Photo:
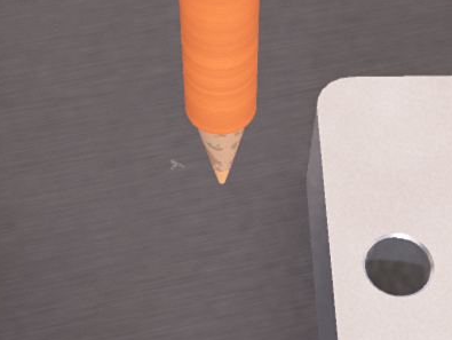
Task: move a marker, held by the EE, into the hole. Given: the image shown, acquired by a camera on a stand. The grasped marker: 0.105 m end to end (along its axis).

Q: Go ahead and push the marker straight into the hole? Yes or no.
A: No. Shift the marker 39 mm to the right and 8 mm toward the viewer. Then slide it straight in.
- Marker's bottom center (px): (221, 180)
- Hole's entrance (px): (398, 264)
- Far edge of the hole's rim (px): (401, 236)
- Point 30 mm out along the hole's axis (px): (421, 190)
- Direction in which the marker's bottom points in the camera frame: [0.01, 0.54, 0.84]
